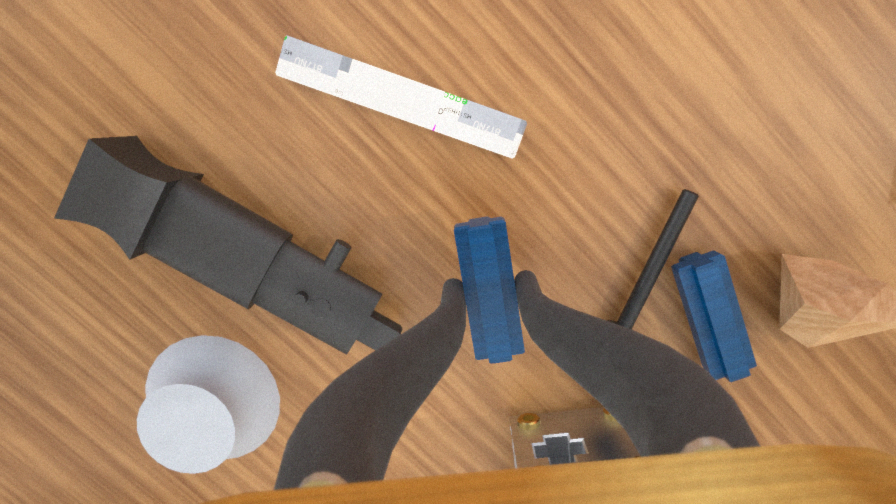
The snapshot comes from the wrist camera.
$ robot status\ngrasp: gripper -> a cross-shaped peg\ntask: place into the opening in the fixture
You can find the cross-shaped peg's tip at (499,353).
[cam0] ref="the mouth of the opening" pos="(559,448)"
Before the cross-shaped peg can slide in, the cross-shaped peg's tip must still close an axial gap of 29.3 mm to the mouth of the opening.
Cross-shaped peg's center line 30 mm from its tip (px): (482,243)
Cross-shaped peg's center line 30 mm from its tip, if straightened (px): (487,243)

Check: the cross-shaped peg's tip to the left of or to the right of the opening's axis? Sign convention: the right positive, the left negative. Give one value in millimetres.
-13.3

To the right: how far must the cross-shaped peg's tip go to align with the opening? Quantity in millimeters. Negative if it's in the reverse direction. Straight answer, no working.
13.3

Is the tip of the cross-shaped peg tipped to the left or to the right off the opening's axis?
Right

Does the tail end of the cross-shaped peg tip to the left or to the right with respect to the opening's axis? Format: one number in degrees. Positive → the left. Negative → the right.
2
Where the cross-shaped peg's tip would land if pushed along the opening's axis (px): (511,451)

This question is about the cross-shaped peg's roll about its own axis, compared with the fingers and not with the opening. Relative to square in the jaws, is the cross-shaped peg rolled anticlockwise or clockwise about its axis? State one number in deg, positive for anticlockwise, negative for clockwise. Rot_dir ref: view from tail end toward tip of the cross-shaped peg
0
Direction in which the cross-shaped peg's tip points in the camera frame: [0.17, 0.96, 0.22]
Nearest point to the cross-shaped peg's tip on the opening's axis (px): (550,348)
